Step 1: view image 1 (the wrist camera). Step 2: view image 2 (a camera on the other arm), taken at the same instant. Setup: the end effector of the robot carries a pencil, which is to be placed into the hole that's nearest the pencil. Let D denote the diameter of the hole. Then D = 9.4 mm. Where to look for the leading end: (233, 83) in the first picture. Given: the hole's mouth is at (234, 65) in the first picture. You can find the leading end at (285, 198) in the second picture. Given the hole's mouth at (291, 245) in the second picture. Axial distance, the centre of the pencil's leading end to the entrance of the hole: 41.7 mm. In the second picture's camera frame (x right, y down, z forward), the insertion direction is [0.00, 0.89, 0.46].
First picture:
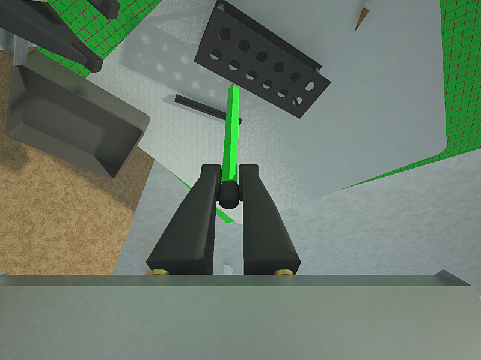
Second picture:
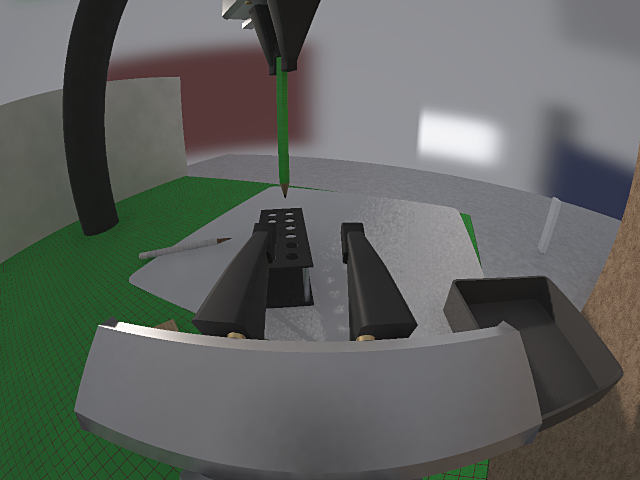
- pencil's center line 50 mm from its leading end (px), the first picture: (232, 119)
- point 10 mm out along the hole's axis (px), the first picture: (233, 70)
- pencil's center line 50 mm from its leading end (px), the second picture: (282, 132)
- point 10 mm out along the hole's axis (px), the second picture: (291, 234)
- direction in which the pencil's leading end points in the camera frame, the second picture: [0.00, 0.89, 0.46]
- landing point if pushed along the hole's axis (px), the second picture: (287, 245)
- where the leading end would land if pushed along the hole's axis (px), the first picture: (234, 61)
